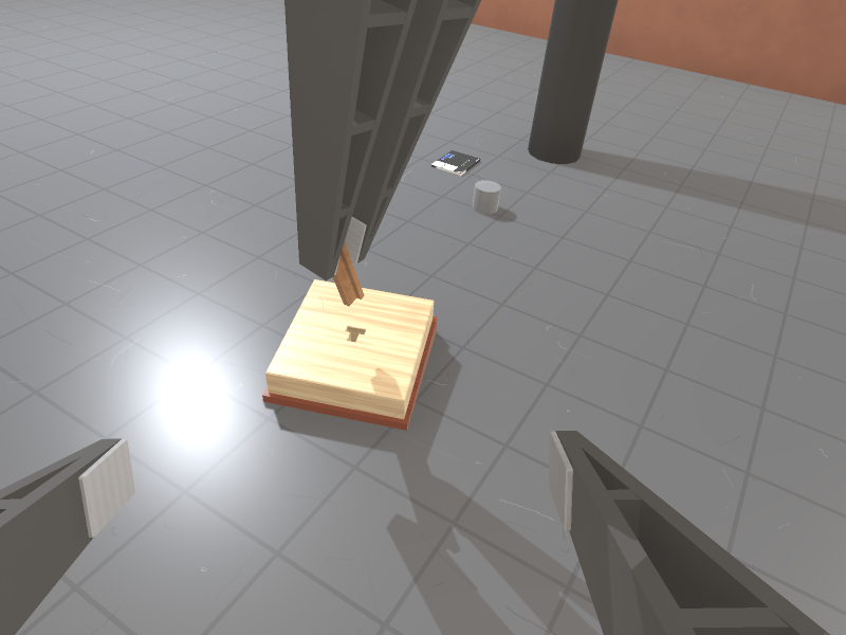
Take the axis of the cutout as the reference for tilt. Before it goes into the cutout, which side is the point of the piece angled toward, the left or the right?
It's angled toward the right.

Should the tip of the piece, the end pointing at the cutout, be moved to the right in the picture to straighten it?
No

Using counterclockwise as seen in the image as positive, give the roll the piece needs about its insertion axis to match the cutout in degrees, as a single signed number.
22

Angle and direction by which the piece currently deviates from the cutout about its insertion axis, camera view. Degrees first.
22° clockwise

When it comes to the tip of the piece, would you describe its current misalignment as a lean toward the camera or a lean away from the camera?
Away

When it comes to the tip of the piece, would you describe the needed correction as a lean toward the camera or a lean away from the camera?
Toward
